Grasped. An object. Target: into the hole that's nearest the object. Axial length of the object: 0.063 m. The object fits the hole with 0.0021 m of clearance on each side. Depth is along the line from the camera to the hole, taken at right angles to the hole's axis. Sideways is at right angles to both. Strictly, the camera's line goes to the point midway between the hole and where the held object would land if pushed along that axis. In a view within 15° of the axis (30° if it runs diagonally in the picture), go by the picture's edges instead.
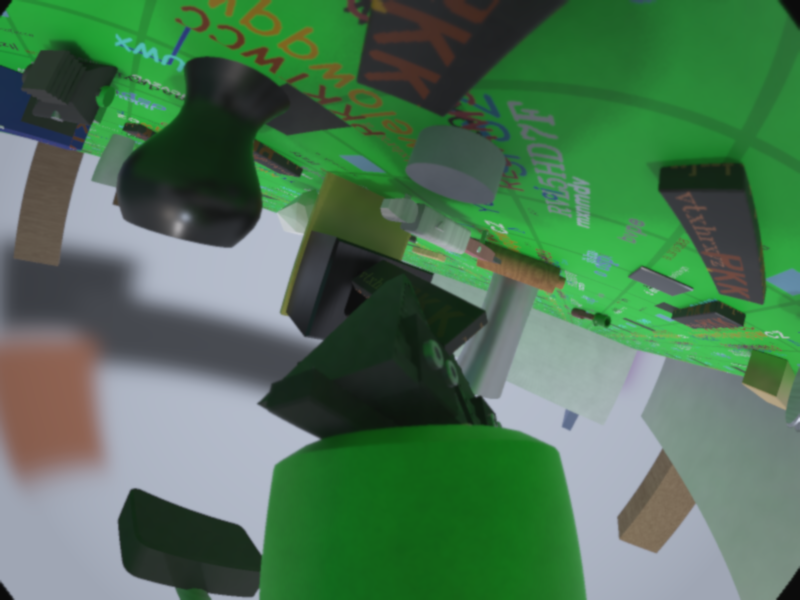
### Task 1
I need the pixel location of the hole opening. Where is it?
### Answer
[360, 294]
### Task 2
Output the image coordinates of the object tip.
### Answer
[369, 274]
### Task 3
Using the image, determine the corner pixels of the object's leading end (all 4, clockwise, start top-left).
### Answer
[350, 280], [383, 258], [387, 268], [355, 290]
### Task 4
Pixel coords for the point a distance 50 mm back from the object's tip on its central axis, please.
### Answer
[439, 316]
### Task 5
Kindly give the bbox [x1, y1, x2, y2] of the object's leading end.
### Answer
[350, 258, 387, 290]
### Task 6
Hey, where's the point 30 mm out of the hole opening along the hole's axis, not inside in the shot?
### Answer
[396, 314]
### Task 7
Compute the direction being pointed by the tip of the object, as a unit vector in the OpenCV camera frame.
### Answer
[-0.53, -0.35, 0.77]
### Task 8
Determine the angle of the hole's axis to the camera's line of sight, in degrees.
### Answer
32 degrees
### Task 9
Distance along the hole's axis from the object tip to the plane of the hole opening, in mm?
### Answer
1.1 mm
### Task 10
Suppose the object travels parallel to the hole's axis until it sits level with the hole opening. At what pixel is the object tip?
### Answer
[368, 273]
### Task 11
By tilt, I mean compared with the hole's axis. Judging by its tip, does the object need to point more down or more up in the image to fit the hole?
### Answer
down
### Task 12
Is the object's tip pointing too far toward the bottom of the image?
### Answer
No
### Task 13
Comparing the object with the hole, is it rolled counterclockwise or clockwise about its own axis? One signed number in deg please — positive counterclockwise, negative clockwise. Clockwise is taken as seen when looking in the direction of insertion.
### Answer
-41
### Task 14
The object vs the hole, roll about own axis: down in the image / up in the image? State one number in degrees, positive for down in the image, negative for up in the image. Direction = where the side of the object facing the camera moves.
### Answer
-41
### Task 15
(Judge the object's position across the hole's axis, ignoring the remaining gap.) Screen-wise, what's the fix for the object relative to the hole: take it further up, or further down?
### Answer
Take it further down on the screen.
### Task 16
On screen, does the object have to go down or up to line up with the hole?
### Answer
Down
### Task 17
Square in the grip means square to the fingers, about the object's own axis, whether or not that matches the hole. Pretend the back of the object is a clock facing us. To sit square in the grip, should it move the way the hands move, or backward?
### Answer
It should move backward, 13°.
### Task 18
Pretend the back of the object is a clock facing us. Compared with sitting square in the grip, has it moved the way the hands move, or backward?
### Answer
It has moved the way the hands move, 13°.
